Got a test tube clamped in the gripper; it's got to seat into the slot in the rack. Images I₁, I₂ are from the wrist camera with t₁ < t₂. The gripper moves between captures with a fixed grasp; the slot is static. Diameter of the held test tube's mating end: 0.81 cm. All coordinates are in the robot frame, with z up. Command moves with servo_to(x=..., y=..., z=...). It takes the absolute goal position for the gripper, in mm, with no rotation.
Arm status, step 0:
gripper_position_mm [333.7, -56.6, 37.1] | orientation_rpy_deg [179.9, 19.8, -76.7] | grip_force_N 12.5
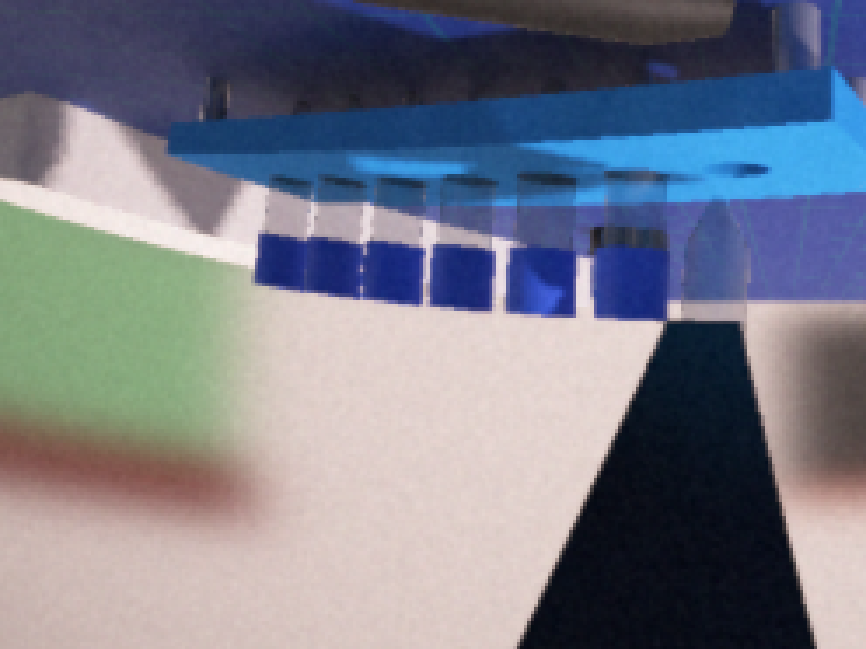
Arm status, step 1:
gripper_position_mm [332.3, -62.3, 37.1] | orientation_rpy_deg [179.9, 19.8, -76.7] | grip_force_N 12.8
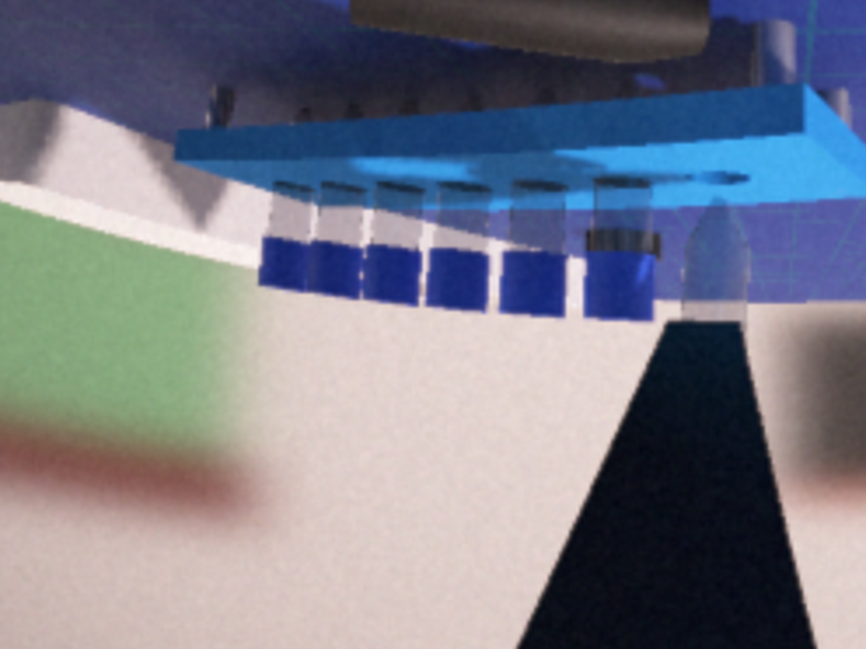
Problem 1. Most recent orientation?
[179.9, 19.8, -76.7]
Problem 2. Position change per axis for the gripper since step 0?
[-1.4, -5.7, 0.0]
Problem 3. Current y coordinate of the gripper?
-62.3
